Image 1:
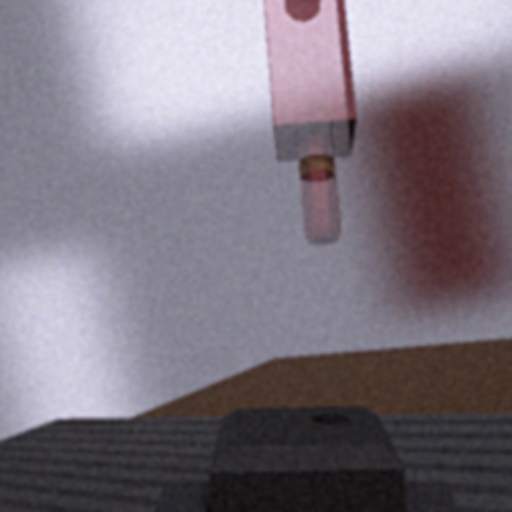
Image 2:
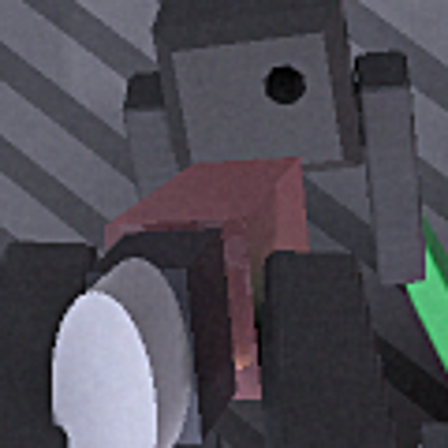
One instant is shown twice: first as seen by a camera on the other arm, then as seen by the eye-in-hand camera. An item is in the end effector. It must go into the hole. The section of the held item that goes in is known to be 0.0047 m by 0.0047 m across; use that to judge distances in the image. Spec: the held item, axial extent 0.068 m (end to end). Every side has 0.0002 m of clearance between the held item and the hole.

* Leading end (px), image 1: (323, 240)
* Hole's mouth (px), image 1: (330, 418)
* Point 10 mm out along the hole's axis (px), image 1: (330, 348)
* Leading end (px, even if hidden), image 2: (272, 202)
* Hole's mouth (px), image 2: (284, 85)
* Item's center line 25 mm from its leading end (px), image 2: (232, 250)
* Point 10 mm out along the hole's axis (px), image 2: (282, 117)
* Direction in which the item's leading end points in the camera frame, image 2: [0.21, 0.06, 0.98]
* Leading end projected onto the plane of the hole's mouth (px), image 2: (279, 109)
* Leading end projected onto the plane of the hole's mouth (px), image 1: (323, 425)
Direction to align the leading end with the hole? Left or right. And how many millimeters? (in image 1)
0.9 mm right
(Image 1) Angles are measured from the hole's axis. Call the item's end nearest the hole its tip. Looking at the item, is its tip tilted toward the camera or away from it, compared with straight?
toward
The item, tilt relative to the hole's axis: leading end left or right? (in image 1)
Right
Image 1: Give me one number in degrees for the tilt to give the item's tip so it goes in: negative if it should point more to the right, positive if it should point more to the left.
+5°
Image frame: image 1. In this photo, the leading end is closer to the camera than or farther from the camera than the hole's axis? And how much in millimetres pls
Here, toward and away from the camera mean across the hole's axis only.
3.1 mm closer
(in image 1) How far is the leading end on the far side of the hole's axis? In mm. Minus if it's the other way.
-3.1
